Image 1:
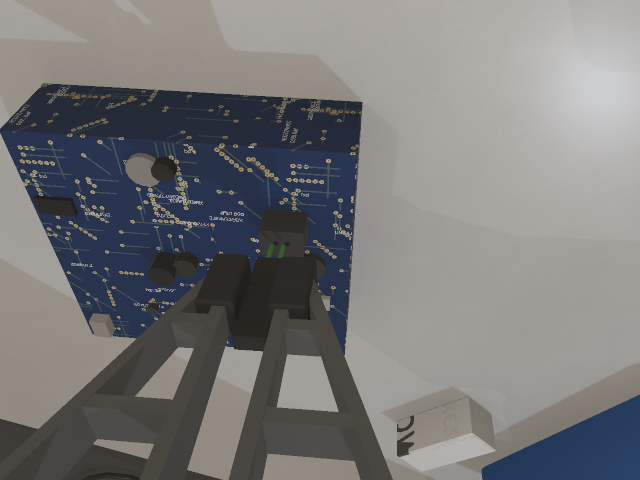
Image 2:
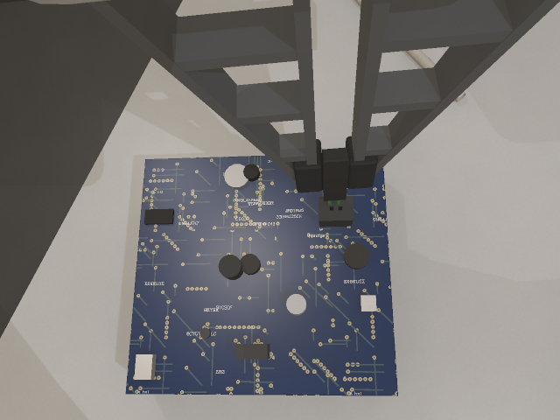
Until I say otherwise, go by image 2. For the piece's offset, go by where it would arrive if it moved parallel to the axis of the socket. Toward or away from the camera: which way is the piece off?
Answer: Away from the camera

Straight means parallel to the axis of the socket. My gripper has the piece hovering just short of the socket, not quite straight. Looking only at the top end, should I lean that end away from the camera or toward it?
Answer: Toward the camera.

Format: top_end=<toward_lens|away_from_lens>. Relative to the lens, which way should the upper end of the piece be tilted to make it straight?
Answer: top_end=toward_lens

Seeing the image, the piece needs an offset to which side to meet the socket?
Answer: The right

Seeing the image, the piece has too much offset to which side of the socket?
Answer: The left

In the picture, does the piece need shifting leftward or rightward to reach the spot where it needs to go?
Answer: It needs shifting rightward.
